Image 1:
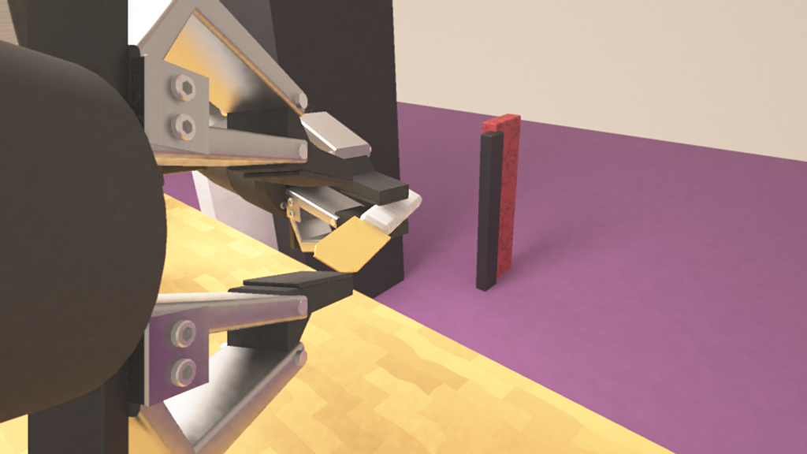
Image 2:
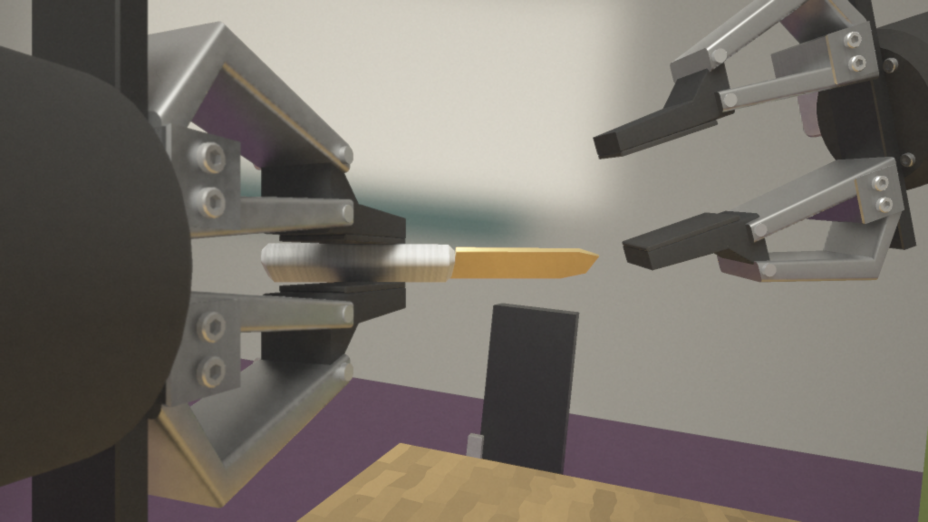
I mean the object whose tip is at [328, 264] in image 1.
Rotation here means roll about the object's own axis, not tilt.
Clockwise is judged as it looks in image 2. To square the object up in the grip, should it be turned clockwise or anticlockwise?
Clockwise
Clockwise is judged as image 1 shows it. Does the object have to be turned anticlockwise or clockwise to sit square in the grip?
Anticlockwise
